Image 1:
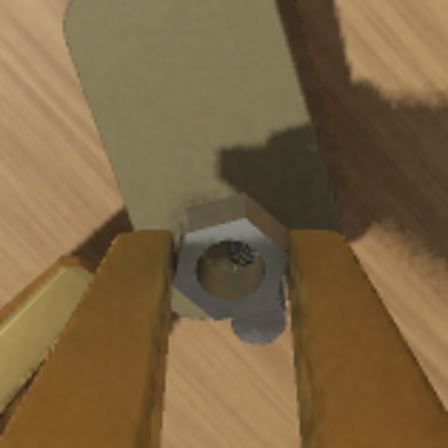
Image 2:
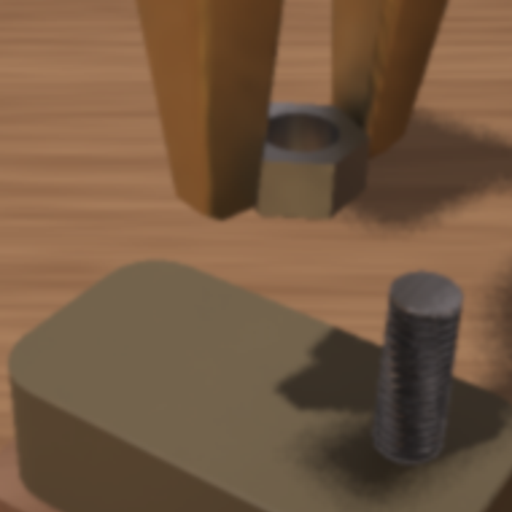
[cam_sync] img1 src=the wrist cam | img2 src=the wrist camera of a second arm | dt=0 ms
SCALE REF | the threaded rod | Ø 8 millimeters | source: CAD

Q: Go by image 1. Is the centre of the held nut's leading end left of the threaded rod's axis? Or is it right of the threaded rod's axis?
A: left

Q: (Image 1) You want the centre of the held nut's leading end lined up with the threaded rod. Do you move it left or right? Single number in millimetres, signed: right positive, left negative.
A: +3.5

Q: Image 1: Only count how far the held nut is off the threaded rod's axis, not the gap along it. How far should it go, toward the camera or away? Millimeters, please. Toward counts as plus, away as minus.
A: -16.5 mm

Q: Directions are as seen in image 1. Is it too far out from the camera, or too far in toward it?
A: Too far in toward the camera, 16.5 mm.

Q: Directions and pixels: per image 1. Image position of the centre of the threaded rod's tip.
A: (259, 322)

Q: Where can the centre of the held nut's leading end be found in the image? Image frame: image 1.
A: (230, 241)

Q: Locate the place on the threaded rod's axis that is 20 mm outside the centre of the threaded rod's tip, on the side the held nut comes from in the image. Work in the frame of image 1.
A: (264, 421)

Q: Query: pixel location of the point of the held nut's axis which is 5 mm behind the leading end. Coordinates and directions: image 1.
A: (230, 262)

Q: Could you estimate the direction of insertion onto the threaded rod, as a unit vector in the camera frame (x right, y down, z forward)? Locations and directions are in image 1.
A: [-0.01, -0.30, 0.95]

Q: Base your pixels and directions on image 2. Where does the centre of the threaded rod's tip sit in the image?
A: (426, 291)

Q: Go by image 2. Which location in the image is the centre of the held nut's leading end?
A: (296, 187)

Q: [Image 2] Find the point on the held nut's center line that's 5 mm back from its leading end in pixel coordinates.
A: (298, 147)

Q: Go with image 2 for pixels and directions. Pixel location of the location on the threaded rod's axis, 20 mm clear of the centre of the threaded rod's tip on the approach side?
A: (448, 121)

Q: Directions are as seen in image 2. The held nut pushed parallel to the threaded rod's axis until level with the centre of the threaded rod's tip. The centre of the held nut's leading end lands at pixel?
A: (293, 235)

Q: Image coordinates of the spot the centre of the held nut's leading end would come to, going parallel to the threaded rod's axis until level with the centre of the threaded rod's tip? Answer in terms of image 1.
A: (230, 218)
